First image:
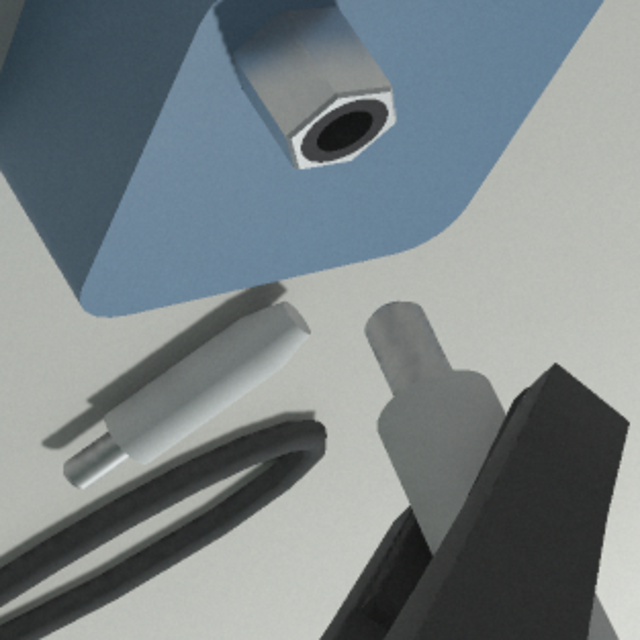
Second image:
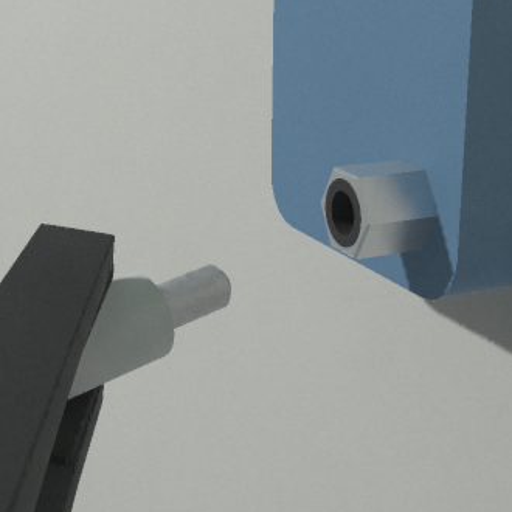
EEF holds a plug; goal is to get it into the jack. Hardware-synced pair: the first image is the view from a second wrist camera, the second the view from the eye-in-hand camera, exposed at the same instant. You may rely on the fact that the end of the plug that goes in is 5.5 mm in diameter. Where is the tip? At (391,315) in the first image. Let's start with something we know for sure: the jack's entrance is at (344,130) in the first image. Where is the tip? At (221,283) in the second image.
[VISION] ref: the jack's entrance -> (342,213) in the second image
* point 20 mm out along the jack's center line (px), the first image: (449,287)
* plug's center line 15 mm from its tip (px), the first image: (452,445)
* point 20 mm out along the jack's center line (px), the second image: (208,230)
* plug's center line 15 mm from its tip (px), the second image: (118,326)
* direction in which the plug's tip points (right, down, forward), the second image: [0.74, -0.28, 0.62]
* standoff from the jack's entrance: 2.32 cm
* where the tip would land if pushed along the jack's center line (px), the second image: (383,258)
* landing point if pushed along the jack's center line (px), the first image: (263,120)
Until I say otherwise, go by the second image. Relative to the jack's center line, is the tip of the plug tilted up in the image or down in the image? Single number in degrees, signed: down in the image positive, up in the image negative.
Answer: -11
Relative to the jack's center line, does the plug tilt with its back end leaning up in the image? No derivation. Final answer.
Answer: no
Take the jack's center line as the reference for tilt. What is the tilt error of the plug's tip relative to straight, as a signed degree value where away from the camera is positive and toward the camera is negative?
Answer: +11°
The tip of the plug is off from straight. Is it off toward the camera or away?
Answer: away
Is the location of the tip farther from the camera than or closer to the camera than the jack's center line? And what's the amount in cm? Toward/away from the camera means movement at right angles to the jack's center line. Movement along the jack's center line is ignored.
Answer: closer, 0.88 cm
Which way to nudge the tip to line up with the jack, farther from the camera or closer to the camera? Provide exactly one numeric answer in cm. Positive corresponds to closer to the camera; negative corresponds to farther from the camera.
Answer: -0.88
